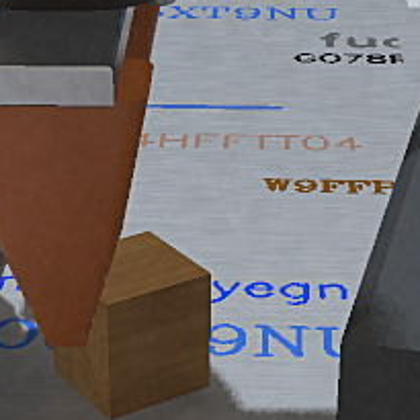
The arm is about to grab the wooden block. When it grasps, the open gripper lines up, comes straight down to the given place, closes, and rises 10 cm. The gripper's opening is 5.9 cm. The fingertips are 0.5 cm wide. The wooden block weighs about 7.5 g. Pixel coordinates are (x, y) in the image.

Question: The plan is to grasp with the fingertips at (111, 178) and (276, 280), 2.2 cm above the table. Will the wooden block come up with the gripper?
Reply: No.
